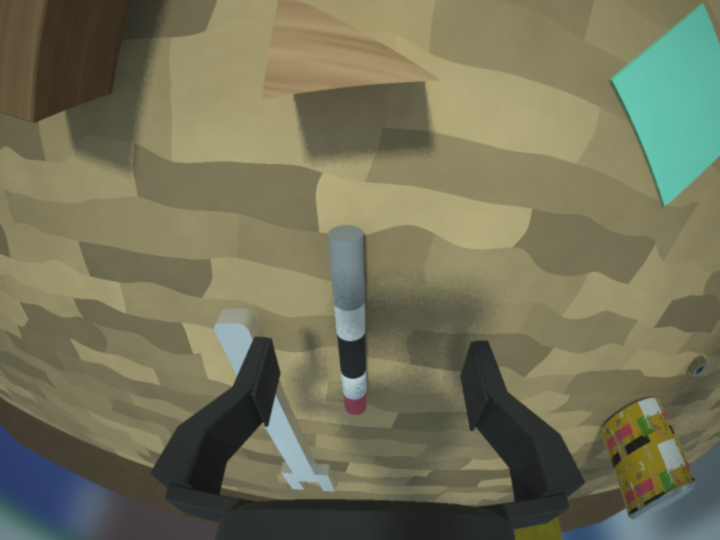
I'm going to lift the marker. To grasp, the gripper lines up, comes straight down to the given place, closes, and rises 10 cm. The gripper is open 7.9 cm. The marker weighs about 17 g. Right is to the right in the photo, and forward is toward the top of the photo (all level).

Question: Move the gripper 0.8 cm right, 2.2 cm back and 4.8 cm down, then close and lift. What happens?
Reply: It's held firmly, and lifts cleanly.

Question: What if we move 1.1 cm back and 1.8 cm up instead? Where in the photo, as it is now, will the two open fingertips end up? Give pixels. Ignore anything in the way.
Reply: [272, 405] and [465, 409]

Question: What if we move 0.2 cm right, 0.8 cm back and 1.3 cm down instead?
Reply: [289, 346] and [460, 349]

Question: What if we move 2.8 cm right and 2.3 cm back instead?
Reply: [345, 391] and [510, 388]

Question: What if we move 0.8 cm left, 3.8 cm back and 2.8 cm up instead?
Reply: [263, 452] and [438, 459]
